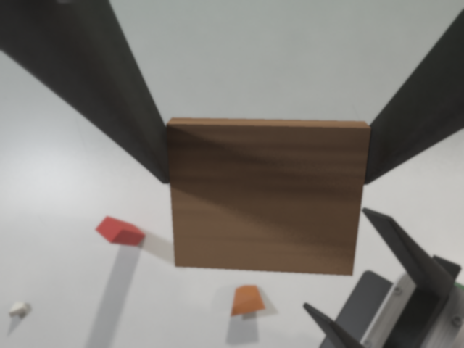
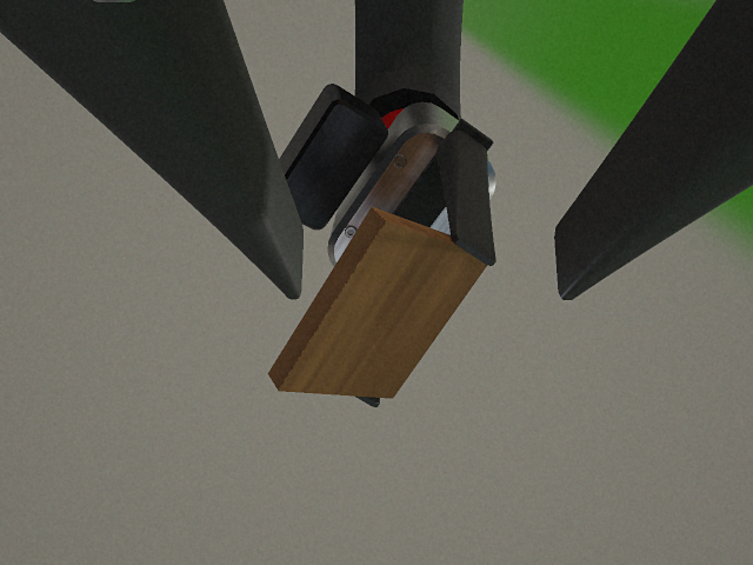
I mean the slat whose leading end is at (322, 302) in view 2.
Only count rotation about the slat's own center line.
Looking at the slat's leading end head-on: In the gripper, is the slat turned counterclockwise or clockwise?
counterclockwise
